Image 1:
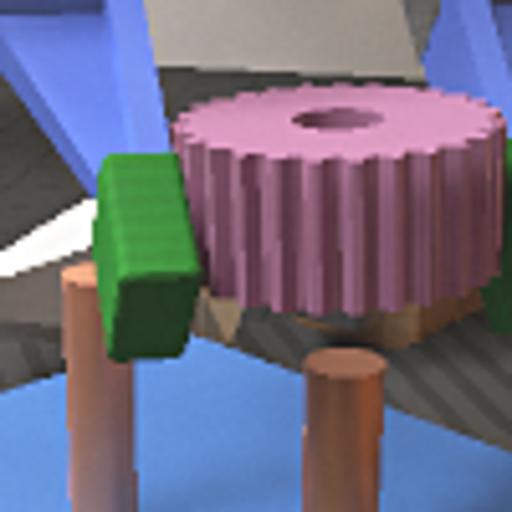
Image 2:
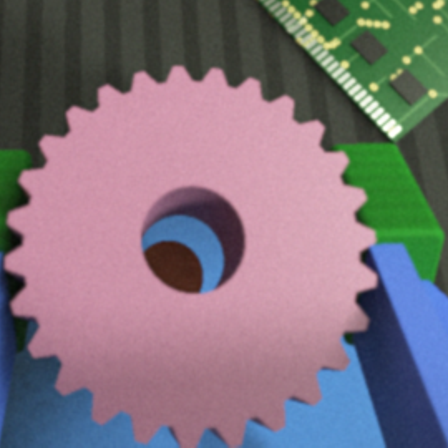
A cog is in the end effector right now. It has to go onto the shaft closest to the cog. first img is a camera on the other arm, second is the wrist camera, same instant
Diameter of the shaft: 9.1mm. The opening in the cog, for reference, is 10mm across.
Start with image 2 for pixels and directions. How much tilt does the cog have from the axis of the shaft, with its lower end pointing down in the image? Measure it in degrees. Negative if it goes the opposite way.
0
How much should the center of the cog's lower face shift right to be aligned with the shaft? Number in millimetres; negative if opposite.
-1
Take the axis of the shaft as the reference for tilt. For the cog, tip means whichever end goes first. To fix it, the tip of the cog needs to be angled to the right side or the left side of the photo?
It needs to be angled to the right side.
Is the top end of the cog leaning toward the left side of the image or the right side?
Right side
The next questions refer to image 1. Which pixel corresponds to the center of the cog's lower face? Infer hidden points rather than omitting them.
[340, 261]
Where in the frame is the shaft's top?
[345, 362]
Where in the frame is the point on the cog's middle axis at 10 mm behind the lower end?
[339, 172]
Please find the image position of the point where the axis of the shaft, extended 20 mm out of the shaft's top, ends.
[351, 189]
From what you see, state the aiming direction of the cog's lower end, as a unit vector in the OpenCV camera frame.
[0.02, 0.92, 0.39]
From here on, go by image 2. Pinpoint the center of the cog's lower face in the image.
[180, 259]
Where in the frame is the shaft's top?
[168, 275]
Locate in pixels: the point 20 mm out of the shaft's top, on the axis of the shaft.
[172, 254]
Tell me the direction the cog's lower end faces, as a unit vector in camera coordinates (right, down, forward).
[-0.06, 0.40, 0.91]
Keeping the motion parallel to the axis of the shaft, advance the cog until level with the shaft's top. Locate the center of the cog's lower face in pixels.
[177, 271]
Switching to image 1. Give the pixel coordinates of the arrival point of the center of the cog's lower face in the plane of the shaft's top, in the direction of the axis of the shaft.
[337, 364]
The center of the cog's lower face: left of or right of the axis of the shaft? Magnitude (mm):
Left, 1 mm
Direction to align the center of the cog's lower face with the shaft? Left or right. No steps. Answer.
Right
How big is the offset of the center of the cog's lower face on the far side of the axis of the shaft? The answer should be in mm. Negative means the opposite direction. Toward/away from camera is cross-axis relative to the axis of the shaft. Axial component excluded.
-1
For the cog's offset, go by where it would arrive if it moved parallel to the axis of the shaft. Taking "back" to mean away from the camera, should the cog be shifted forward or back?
back
